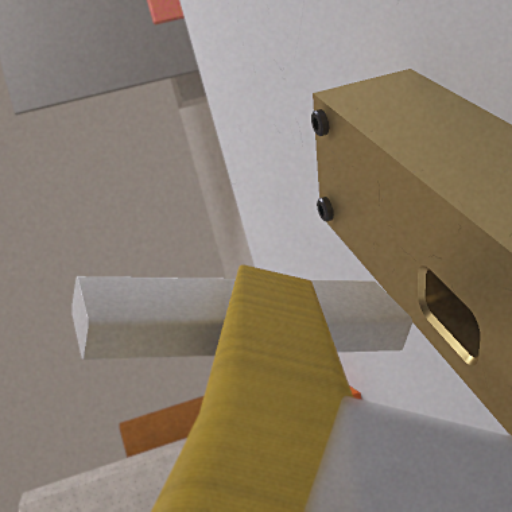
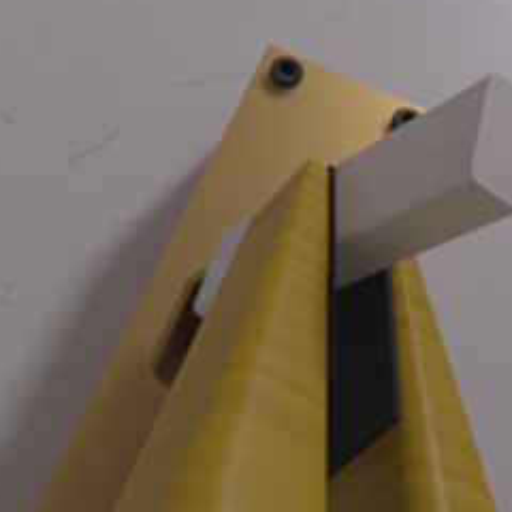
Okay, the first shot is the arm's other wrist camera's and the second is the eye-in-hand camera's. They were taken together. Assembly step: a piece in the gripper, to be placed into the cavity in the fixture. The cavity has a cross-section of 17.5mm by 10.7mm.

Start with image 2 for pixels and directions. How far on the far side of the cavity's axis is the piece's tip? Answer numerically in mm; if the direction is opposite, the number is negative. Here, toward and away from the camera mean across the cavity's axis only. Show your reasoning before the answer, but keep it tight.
Image 2: leading end at [229, 279], cavity at [208, 332]
Image 1: leading end at [386, 314], cavity at [446, 313]
Let g be the gap along the axis, d the offset away from image 2's camera, and s the offset to the right in image 2
s ≈ 0.1 mm
In image 2 it looks 8.0 mm out along the axis: 0.39 g + 0.92 d = 8.0
In image 1 it looks 10.2 mm out along the axis: 0.9 g + 0.31 d - 0.31 s = 10.2
Solving: g = 9.8 mm, d = 4.5 mm
So: 4.5
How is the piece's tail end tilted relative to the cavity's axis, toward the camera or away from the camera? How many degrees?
2° toward
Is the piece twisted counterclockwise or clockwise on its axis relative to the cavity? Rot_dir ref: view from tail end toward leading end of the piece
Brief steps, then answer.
Across its leading end, its midline runs from [209, 267] to [250, 290]
Matched to the cavity, that would run from [209, 266] to [249, 292]
So it's rolled about 3° counterclockwise
So: Counterclockwise
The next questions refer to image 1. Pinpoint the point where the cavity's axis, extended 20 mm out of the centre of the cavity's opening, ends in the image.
[348, 345]
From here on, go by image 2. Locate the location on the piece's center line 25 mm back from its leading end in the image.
[324, 231]
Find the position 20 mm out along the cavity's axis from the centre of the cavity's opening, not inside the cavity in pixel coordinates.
[230, 275]
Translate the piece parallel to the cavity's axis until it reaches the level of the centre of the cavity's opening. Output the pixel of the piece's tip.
[219, 306]
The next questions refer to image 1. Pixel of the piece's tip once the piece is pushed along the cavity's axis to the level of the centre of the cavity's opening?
[432, 299]
